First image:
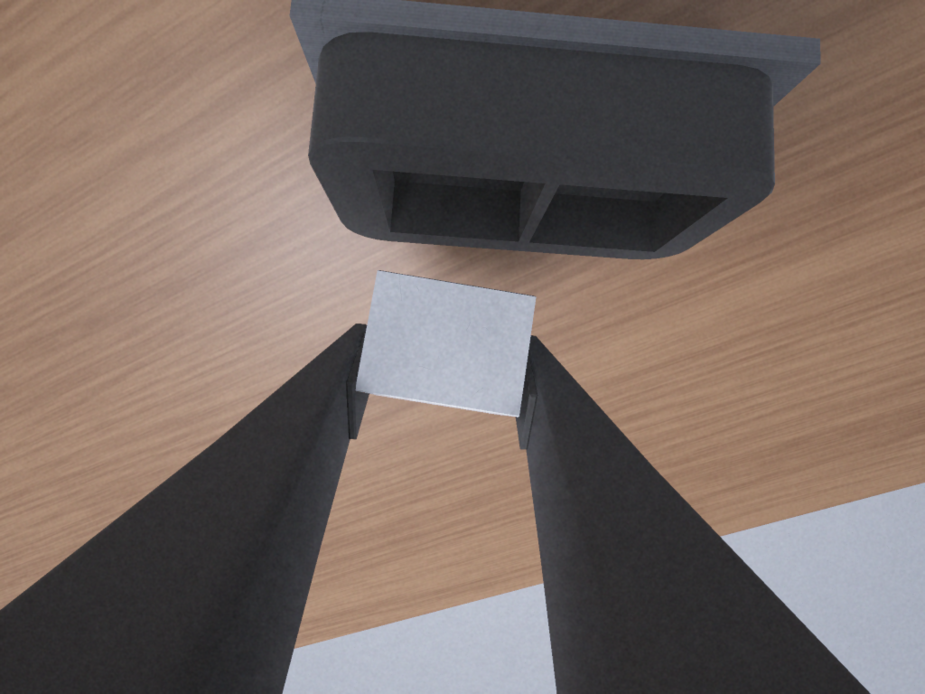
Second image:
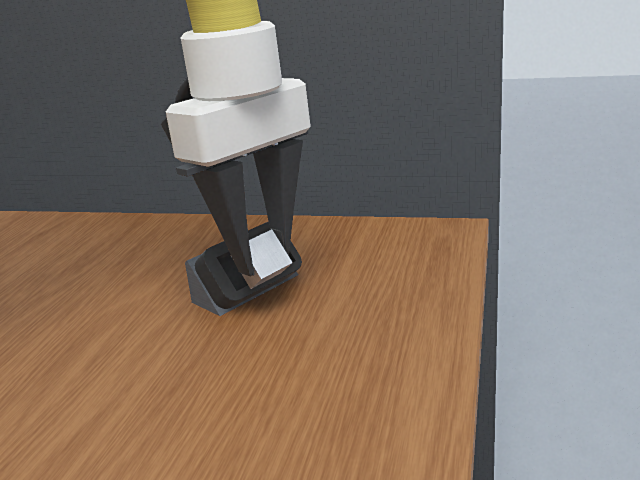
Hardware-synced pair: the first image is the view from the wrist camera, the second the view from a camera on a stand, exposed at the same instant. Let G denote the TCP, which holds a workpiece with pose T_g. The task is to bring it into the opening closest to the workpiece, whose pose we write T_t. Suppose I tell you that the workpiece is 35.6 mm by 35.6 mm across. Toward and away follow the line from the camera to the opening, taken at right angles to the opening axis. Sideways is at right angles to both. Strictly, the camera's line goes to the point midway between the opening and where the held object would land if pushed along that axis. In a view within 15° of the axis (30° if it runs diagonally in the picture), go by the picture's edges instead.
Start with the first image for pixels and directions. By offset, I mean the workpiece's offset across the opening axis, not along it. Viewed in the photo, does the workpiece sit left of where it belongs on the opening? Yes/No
No

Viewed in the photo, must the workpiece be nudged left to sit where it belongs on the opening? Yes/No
Yes

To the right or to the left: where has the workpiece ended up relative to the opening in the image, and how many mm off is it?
To the right, 1.1 mm

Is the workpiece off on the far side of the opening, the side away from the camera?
Yes

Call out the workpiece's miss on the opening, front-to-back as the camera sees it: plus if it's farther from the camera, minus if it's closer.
+7.4 mm

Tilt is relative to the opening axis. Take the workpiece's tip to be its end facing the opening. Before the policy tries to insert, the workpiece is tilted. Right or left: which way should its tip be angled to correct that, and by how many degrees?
Left, 5 degrees

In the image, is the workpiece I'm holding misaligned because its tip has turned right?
Yes
